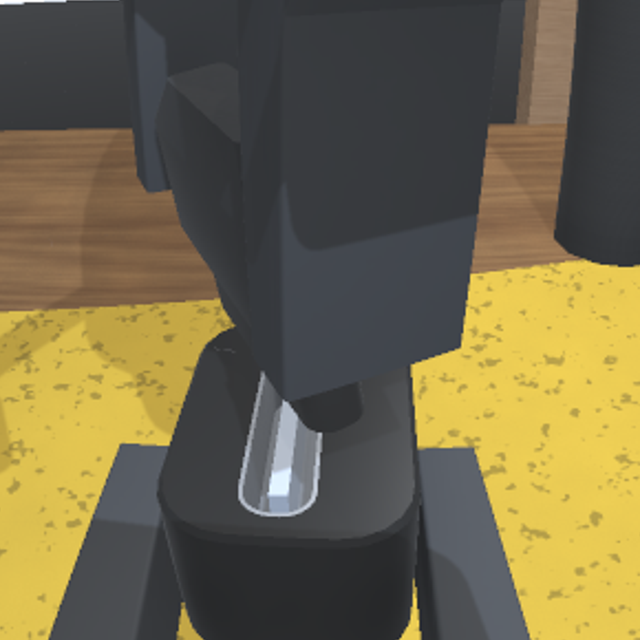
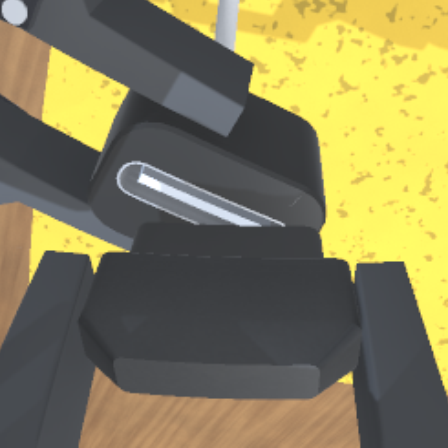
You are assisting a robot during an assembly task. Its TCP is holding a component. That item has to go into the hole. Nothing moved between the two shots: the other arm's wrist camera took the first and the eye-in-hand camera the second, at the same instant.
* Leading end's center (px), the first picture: (284, 351)
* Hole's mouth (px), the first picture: (288, 414)
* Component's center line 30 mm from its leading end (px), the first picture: (232, 112)
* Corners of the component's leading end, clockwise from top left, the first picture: (216, 299), (262, 282), (374, 415), (315, 442)
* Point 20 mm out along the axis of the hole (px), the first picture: (280, 264)
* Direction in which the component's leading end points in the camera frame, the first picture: [0.11, 0.91, 0.39]
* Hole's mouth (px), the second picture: (204, 209)
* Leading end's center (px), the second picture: (228, 240)
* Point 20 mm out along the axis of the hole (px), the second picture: (194, 296)
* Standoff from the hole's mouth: 5.8 mm
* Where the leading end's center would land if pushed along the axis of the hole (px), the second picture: (229, 217)
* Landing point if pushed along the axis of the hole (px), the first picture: (287, 390)

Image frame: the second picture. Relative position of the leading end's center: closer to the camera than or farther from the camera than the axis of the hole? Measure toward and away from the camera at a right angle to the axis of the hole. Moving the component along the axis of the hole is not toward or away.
Farther

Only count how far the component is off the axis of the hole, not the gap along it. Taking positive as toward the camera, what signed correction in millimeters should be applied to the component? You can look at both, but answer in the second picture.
+1.2 mm

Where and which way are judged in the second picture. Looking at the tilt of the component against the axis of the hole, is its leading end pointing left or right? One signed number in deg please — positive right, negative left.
1

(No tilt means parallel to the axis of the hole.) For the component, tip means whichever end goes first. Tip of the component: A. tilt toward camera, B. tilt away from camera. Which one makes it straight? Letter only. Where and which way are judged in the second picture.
A

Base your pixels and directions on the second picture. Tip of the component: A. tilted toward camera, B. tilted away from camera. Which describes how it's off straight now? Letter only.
B

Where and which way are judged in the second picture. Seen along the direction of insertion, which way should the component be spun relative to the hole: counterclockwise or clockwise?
It should be spun clockwise.

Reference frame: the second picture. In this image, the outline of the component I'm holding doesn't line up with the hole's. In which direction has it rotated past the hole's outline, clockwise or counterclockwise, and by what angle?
Counterclockwise, 29°.
